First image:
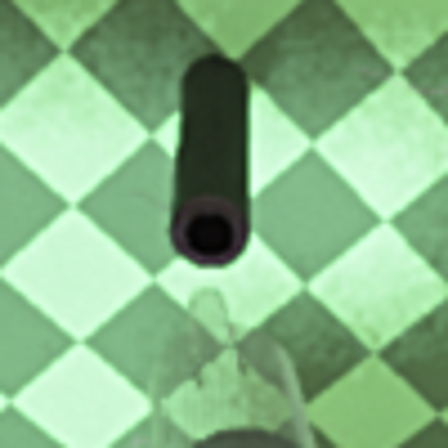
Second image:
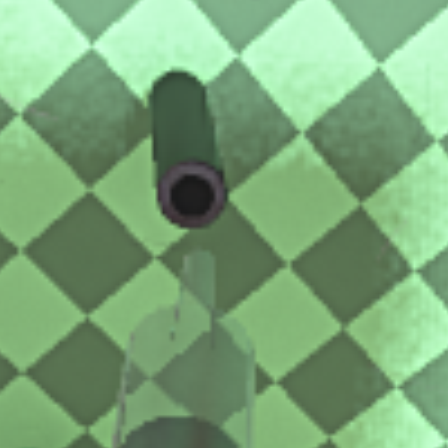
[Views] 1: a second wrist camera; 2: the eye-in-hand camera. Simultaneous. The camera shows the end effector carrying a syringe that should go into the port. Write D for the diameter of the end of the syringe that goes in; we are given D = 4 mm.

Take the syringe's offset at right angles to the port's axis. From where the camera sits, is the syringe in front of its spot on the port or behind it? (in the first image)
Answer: in front
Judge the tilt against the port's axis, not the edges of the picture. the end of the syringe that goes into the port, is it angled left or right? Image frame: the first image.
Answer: left
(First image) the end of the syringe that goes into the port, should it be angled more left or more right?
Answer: right
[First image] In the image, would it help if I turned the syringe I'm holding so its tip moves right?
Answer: Yes
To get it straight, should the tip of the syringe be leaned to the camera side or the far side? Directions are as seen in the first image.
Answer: Lean it 7.0° to the camera side.
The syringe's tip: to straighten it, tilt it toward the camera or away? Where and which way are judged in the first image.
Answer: Toward, by 7.0°.
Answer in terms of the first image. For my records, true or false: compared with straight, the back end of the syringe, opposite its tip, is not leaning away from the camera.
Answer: True
